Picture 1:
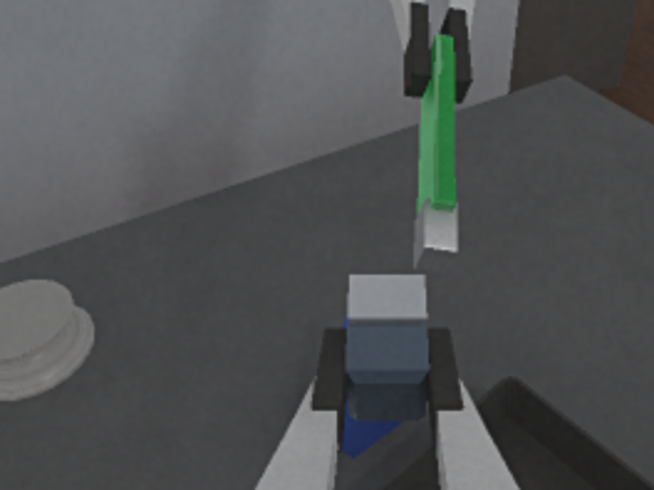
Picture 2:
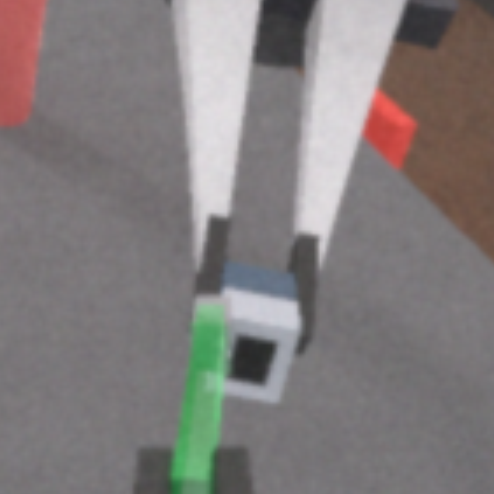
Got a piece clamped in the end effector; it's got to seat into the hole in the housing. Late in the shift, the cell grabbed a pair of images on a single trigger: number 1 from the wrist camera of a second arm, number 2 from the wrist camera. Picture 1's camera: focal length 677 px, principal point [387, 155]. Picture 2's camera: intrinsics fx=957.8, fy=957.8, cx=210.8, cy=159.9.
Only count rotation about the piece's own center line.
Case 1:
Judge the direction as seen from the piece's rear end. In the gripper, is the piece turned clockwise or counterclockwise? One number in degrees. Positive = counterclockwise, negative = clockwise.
0
